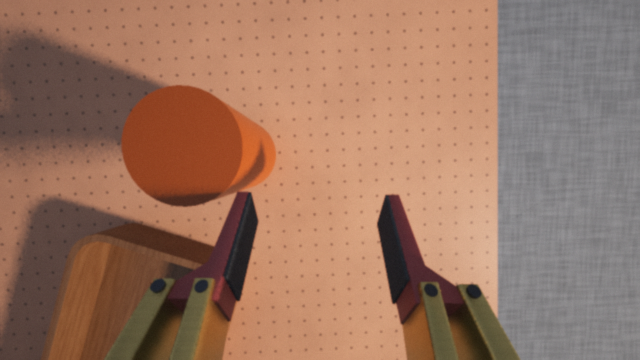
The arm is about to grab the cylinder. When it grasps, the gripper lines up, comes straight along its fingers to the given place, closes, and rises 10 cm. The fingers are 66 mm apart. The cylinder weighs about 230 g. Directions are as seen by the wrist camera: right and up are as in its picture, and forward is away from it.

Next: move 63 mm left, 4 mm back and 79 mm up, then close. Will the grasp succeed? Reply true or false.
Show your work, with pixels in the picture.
Open fingertips: (130, 53) and (259, 56)
Their height above the table: 85 mm
Way in: clear.
The fingers overlap it by 22 mm from their tips.
They meet a corner or a slope.
That's too steep for friction to hold.
Answer: false
